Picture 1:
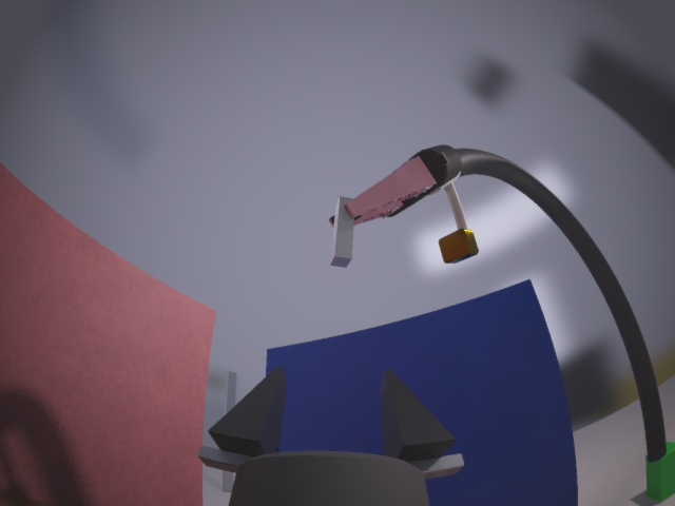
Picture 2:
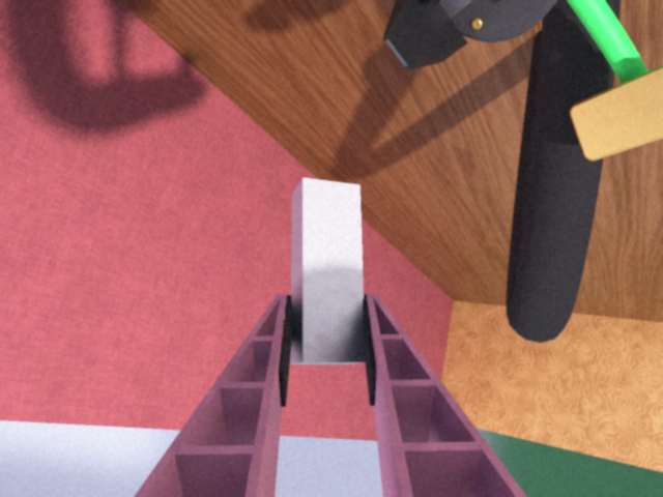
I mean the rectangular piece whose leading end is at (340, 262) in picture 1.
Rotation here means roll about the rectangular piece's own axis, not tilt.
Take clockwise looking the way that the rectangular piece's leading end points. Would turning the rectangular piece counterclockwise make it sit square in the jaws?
Yes
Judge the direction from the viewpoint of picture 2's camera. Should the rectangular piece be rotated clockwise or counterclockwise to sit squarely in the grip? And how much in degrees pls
Counterclockwise, 19.0°
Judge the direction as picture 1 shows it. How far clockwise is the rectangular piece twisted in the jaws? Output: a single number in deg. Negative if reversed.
-19.0
